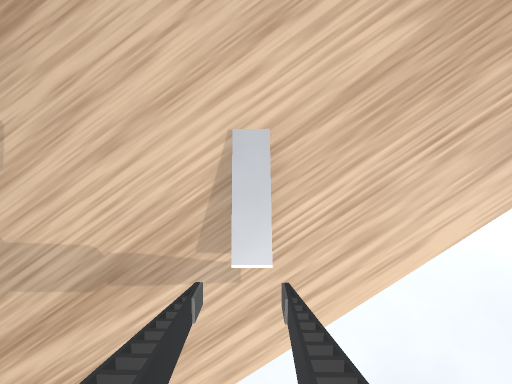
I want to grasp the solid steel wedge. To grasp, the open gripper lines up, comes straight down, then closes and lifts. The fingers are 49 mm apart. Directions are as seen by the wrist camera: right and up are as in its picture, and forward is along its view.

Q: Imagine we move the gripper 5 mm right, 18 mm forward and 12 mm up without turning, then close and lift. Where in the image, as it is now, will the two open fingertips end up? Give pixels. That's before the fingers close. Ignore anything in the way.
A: (215, 264) and (284, 264)

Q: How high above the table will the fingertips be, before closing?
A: 9 mm

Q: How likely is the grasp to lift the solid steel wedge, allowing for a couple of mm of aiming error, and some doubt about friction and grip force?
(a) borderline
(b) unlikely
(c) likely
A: c

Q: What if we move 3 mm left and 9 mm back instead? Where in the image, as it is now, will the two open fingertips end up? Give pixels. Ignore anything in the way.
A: (193, 300) and (277, 300)

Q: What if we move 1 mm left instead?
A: (202, 293) and (280, 293)
